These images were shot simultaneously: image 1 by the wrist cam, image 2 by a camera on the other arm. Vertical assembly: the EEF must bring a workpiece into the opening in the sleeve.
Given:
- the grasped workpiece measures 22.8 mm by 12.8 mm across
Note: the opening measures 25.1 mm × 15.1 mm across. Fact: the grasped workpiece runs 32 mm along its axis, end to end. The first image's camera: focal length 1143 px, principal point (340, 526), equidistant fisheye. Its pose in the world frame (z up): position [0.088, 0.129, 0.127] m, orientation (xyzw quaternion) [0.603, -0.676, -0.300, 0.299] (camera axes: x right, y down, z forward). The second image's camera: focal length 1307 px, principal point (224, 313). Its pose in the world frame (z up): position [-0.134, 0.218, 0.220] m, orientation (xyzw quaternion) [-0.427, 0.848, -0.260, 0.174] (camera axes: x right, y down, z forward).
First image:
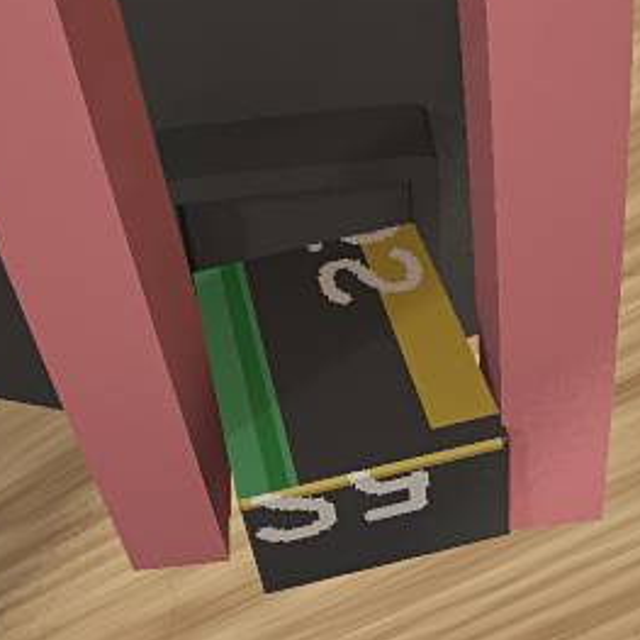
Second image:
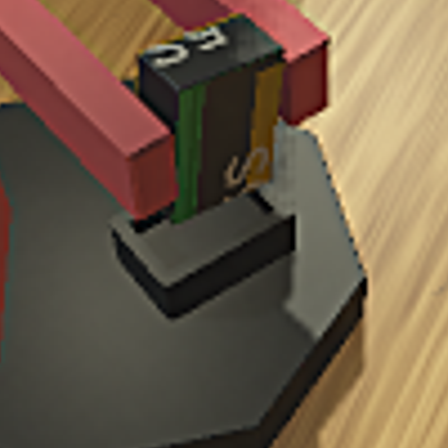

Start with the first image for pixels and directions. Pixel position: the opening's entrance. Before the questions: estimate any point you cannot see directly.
(299, 248)

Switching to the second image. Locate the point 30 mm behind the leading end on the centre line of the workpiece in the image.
(211, 58)

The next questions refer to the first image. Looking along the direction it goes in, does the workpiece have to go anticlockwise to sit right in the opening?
No

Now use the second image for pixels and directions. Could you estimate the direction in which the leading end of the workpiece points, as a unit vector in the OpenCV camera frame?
[-0.06, 0.66, 0.74]

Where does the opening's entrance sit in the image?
(201, 216)

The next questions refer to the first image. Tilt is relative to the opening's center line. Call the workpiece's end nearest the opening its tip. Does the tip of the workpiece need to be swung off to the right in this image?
Yes.

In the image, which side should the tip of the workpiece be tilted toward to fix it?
Right

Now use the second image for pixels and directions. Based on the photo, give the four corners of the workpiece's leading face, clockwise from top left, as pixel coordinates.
(134, 188), (229, 145), (269, 182), (173, 227)

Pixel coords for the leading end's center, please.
(202, 185)

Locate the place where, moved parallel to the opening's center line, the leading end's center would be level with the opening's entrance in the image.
(206, 213)

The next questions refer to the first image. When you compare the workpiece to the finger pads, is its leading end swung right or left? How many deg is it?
Left, 10°

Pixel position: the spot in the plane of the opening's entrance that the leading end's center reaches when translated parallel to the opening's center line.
(309, 247)

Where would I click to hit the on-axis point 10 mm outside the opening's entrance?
(301, 305)

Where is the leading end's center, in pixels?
(311, 293)

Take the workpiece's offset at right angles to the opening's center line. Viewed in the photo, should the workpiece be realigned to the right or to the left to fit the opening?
Left

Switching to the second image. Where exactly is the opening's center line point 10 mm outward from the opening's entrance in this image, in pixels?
(197, 181)

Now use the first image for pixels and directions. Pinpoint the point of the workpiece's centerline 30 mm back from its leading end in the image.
(377, 503)
